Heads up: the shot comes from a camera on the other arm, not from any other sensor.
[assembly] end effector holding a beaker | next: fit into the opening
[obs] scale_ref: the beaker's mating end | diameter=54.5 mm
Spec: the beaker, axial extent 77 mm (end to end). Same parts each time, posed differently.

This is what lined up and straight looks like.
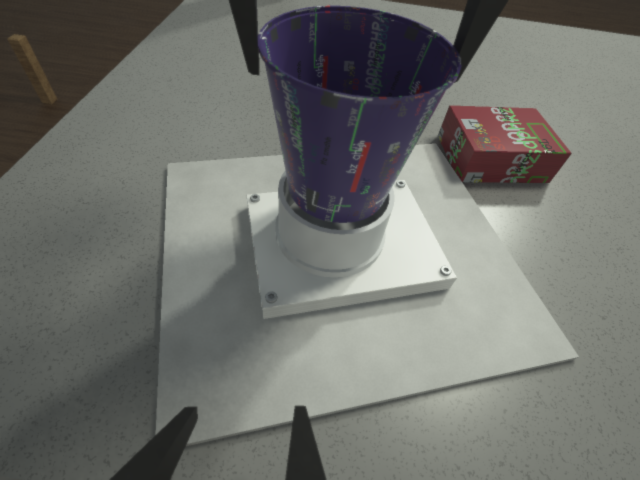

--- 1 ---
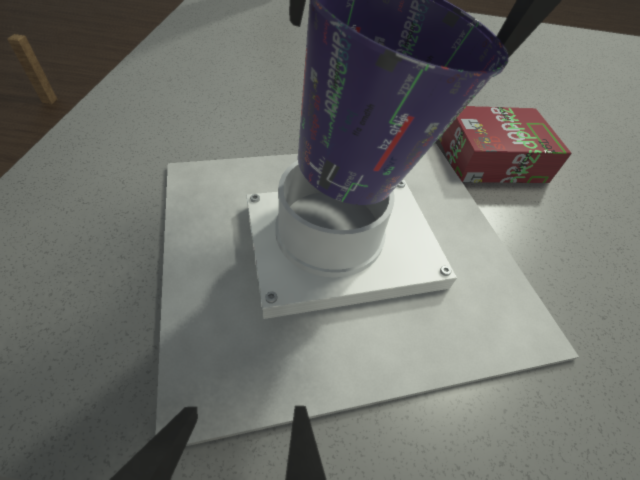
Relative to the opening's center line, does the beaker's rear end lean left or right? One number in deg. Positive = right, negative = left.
10
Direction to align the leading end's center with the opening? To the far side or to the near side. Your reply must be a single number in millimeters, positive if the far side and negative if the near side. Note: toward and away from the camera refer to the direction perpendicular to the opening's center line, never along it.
-1.8
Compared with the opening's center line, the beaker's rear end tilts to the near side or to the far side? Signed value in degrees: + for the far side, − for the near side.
2
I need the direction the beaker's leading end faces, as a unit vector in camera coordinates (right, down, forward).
[-0.26, 0.61, 0.75]
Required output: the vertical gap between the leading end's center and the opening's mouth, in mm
15.3 mm

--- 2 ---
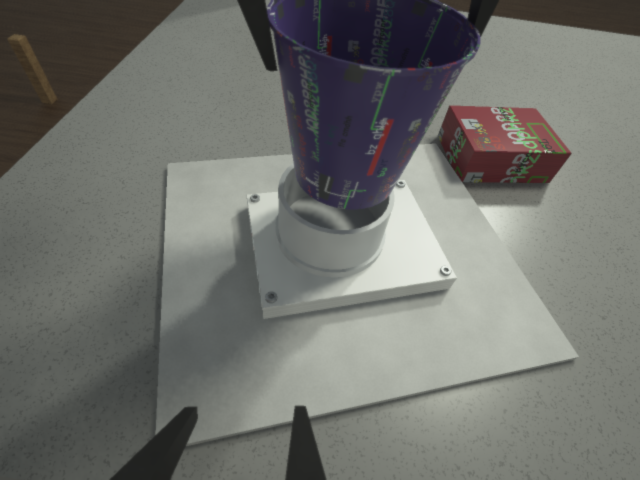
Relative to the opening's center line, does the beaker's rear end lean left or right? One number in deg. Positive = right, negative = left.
0
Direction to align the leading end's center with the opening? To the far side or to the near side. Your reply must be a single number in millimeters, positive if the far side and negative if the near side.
-0.9
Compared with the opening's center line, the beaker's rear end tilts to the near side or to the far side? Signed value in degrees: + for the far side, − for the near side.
0
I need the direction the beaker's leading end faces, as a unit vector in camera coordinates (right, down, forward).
[-0.09, 0.63, 0.77]
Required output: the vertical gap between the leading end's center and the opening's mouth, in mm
12.0 mm

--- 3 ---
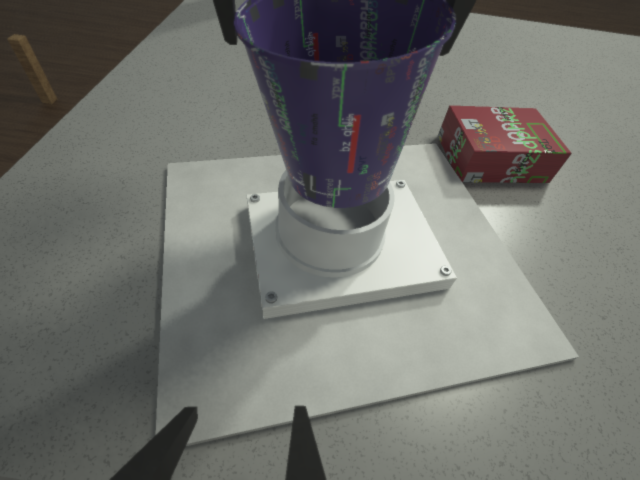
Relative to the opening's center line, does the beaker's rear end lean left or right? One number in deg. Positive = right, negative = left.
-6
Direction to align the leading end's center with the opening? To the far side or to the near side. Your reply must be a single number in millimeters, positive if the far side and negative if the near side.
1.0
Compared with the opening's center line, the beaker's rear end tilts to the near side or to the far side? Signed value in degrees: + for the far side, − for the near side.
-1
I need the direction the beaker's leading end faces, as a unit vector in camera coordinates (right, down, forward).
[0.02, 0.63, 0.78]
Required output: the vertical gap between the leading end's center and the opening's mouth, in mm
14.3 mm
